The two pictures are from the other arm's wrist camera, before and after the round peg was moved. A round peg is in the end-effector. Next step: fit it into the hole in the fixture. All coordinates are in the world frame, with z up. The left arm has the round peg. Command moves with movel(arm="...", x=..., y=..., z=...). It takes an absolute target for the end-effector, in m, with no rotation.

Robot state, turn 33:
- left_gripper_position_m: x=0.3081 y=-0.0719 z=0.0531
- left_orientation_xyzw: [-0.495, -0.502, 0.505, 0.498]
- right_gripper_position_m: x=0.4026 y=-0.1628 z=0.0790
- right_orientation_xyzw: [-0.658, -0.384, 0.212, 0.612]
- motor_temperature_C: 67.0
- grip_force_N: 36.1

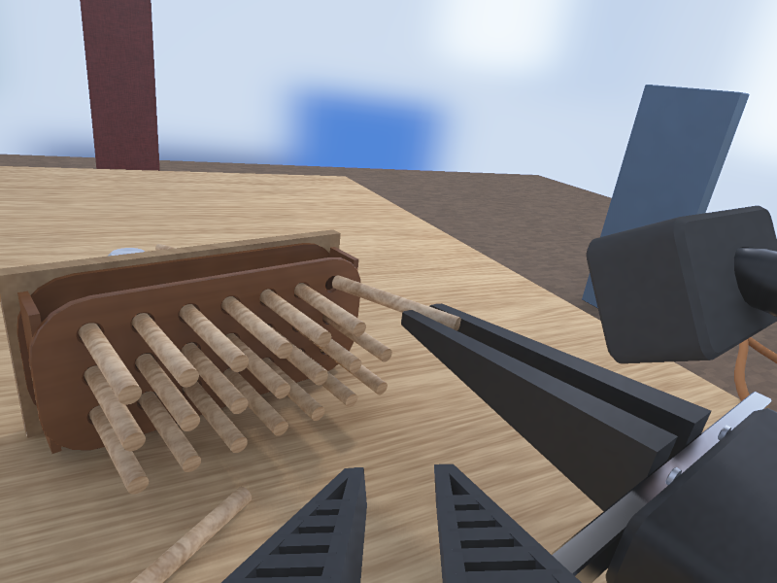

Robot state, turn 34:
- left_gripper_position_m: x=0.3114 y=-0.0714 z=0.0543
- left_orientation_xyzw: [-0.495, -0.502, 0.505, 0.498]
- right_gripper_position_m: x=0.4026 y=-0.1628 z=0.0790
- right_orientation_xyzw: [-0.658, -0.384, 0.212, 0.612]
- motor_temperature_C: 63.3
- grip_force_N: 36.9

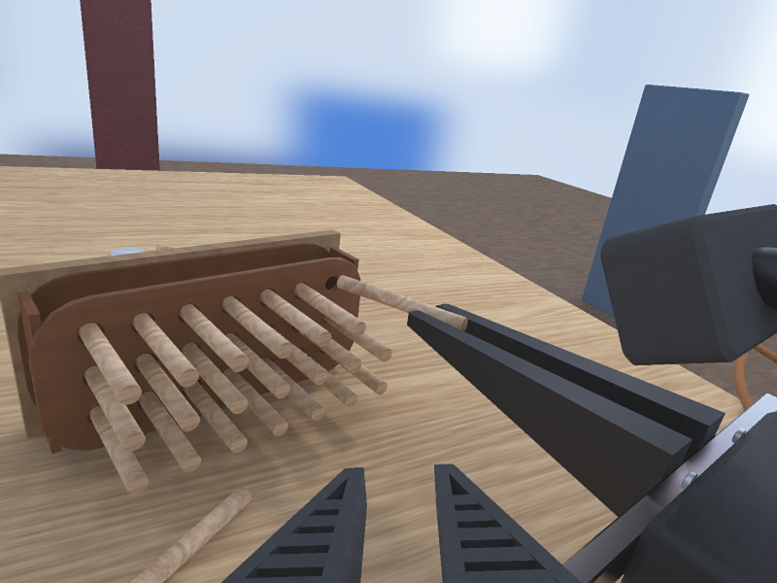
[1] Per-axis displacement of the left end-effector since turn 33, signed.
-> x=0.0033 y=0.0005 z=0.0012
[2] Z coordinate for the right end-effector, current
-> 0.0790 m
